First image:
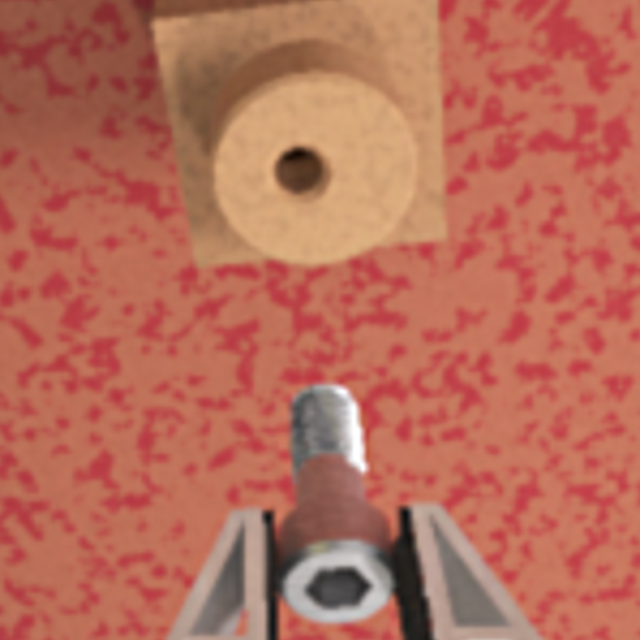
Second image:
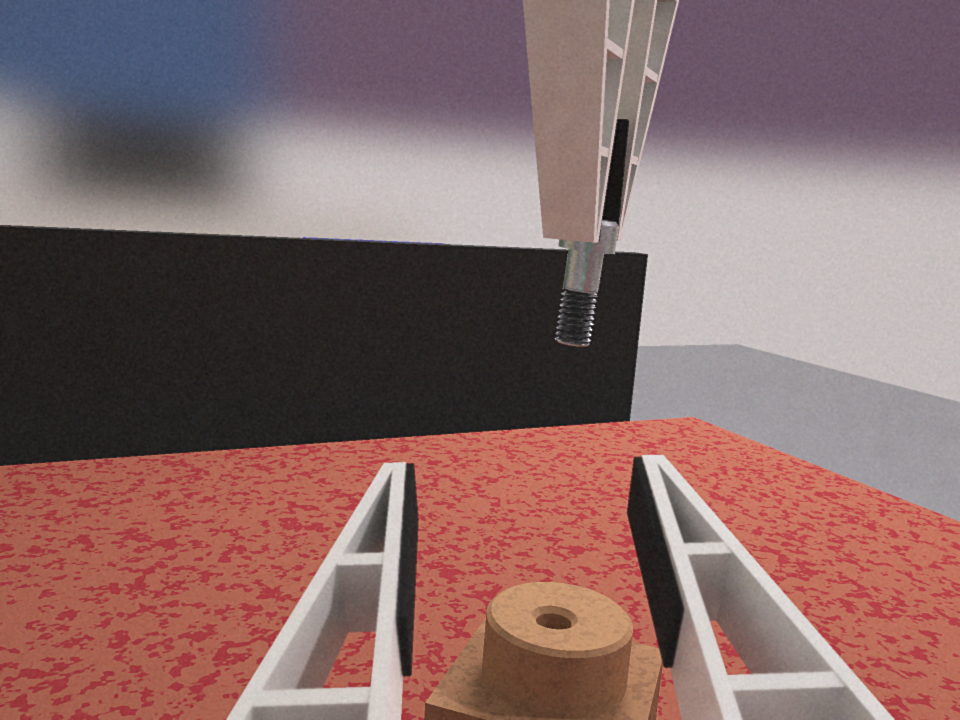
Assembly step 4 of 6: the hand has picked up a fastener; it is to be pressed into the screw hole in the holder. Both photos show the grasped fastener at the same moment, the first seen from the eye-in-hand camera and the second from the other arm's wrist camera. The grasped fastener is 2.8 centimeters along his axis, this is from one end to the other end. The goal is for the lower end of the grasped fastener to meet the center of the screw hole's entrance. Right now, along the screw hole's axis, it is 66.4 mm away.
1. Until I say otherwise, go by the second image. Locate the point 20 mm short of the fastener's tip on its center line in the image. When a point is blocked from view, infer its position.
(585, 253)
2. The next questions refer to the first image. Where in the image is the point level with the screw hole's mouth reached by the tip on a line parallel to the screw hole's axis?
(297, 164)
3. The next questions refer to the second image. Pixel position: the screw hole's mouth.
(554, 617)
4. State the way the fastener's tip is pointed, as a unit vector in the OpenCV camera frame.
[-0.13, 0.97, 0.21]
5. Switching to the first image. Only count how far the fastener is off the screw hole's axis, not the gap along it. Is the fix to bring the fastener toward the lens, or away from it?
Away from the lens, 1.9 mm.
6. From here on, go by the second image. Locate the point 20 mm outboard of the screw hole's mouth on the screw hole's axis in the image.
(561, 538)
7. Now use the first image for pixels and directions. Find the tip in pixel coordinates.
(321, 407)
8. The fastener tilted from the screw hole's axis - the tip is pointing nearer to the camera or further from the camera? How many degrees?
Nearer, 3°
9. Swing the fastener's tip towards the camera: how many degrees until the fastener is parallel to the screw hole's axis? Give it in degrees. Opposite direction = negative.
-3
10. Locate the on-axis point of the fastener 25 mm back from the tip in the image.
(336, 568)
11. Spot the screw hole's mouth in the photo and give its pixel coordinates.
(298, 174)
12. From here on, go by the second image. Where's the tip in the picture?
(572, 342)
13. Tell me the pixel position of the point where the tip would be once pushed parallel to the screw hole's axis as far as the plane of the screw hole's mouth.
(546, 615)
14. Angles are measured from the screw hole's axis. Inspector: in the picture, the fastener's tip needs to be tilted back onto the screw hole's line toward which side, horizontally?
Right
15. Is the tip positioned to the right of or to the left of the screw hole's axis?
Left
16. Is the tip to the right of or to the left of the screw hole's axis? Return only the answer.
Left
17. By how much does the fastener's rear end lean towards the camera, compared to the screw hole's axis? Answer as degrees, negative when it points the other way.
1
